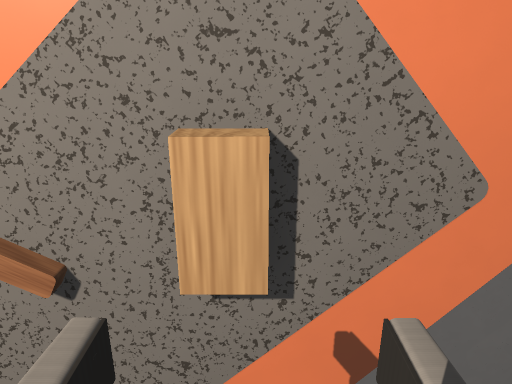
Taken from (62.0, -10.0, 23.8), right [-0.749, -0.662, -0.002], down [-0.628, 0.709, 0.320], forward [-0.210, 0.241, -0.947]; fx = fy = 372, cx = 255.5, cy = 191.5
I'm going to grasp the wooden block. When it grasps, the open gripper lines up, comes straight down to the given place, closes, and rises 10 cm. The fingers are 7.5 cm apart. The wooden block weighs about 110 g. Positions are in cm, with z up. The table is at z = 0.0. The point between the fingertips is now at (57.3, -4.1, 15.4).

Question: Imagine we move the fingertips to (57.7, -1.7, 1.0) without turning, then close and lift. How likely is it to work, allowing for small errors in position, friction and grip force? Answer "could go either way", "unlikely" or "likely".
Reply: likely

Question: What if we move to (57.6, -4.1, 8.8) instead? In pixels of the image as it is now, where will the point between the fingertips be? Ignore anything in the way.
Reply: (244, 239)

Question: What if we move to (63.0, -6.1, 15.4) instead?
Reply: (114, 167)

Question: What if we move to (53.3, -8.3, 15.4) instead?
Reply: (452, 336)

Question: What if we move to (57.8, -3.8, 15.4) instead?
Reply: (223, 345)

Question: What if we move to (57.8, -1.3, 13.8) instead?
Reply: (177, 359)

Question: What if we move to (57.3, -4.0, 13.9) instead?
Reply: (243, 318)
